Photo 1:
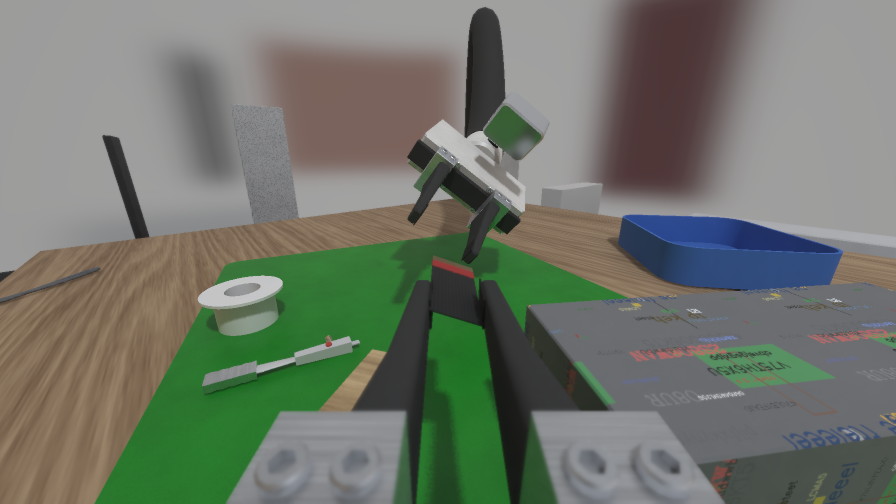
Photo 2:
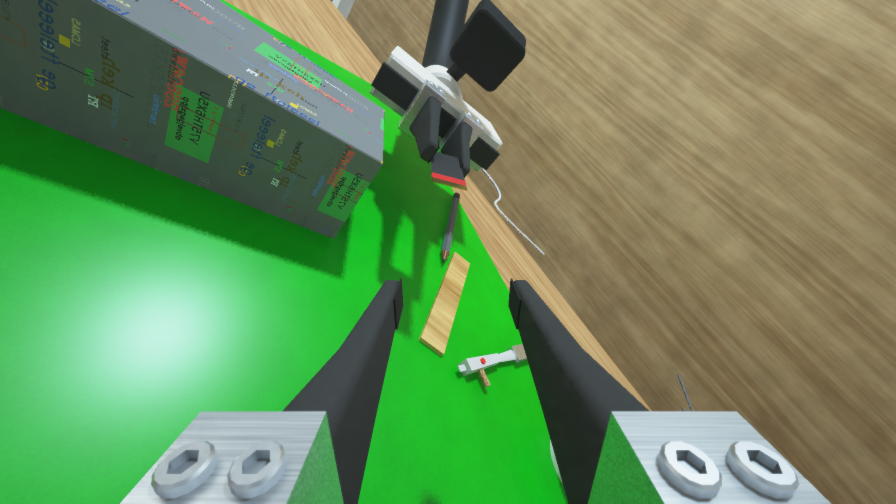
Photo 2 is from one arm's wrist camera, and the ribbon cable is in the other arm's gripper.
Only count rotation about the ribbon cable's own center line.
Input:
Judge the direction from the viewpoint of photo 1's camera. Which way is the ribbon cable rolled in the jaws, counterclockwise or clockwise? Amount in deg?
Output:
clockwise, 20.0 degrees
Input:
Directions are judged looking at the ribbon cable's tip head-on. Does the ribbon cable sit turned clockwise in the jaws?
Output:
no
